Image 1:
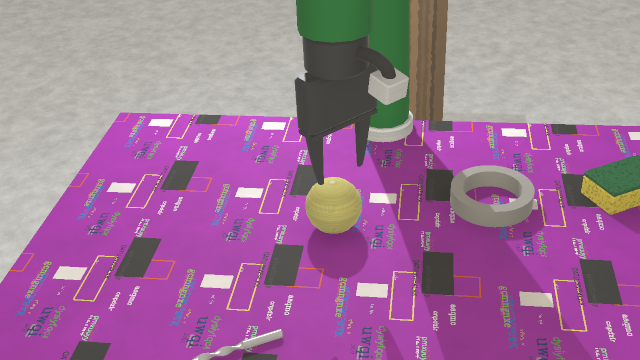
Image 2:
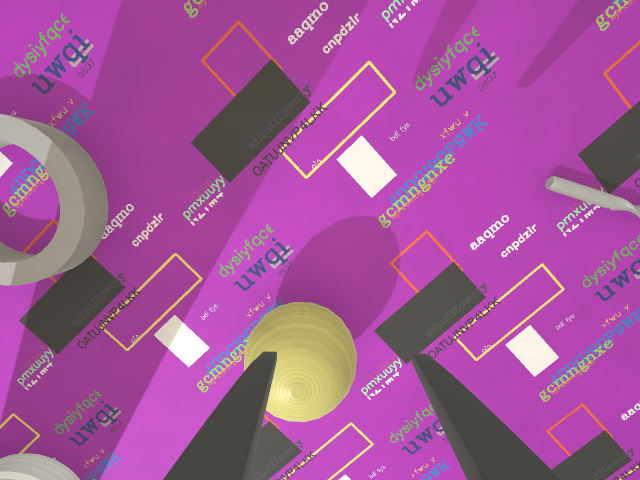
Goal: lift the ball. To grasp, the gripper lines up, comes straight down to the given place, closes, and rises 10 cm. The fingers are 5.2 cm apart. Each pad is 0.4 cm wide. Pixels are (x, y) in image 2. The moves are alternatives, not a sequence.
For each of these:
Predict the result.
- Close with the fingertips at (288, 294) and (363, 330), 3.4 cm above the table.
It slips out as the fingers close.
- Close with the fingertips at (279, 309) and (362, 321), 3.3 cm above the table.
A finger hits the ball on the way in.
